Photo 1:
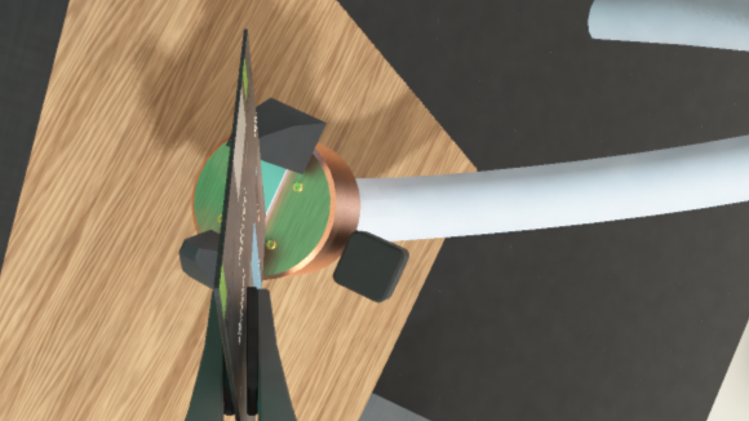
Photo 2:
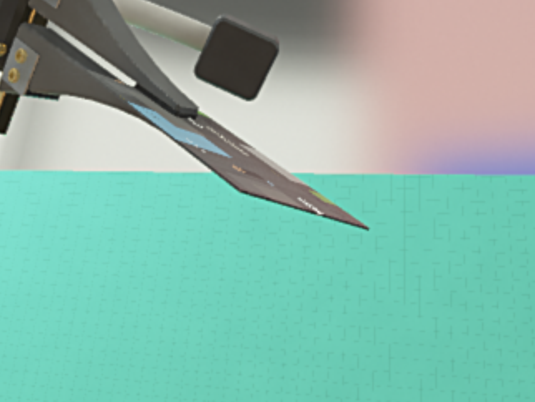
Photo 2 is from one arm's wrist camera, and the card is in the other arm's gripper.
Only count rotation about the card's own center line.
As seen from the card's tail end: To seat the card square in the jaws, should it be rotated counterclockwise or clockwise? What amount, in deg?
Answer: 5.6 degrees clockwise

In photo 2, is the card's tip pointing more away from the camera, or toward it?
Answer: Toward
